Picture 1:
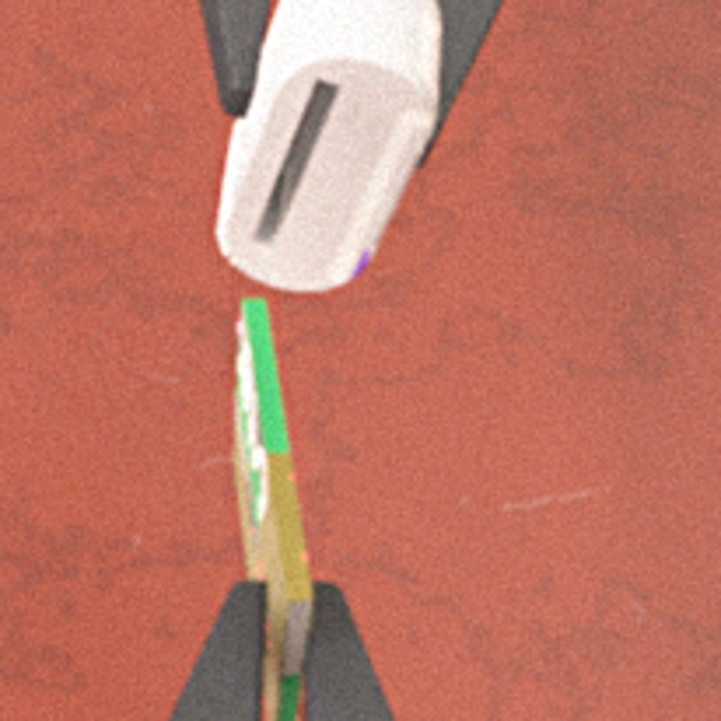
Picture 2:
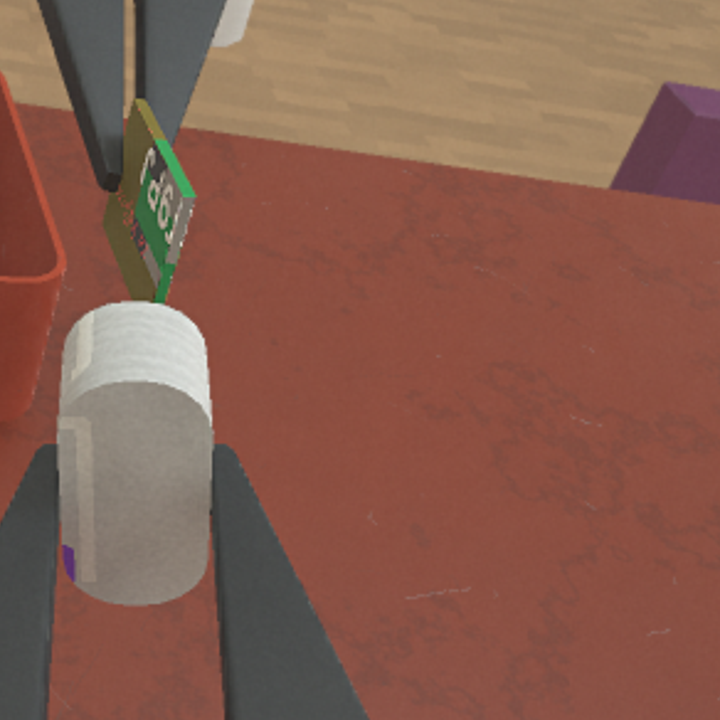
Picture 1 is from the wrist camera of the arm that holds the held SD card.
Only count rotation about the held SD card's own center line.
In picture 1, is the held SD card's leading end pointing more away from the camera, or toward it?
Away
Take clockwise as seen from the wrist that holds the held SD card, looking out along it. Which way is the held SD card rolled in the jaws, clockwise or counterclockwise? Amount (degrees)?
2° clockwise
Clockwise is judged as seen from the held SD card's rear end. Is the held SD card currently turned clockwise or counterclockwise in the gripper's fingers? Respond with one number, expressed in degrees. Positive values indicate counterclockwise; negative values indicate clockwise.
-2
